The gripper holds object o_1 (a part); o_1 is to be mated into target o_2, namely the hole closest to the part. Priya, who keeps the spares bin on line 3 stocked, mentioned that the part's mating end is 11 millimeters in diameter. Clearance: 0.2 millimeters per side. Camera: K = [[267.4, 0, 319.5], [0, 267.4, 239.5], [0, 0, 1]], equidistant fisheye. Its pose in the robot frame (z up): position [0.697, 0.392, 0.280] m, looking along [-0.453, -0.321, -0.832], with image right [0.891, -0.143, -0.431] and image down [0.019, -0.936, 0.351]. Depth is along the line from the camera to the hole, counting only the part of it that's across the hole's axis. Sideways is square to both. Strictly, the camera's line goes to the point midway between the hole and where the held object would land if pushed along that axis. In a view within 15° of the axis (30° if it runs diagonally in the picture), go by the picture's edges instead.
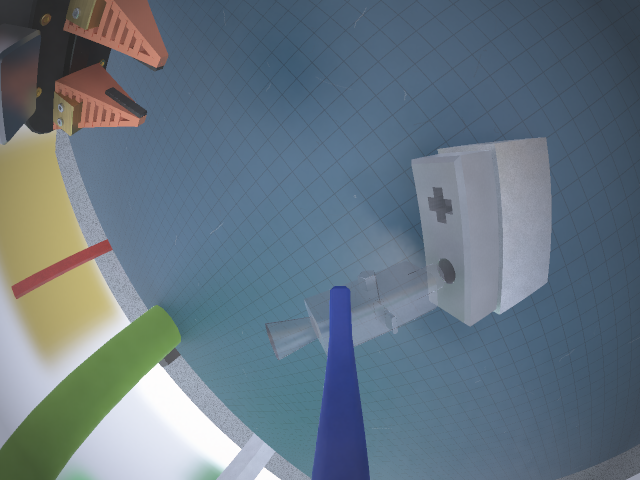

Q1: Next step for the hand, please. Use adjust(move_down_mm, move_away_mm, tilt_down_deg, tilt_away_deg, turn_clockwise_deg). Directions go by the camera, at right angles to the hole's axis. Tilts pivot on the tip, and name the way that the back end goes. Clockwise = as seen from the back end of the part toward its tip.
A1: adjust(0.0, 0.0, 0, 0, 0)

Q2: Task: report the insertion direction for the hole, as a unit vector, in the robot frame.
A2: [0.73, 0.08, -0.68]

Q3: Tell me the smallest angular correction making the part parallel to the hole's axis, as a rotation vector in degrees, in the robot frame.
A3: [0, 0, 0]
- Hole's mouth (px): [446, 271]
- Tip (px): [436, 275]
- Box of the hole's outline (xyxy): [437, 258, 454, 283]
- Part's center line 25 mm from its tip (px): [386, 298]
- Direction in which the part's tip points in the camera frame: [0.93, -0.30, 0.20]
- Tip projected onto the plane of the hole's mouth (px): [446, 271]
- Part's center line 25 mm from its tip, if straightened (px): [386, 298]
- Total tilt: 0 deg
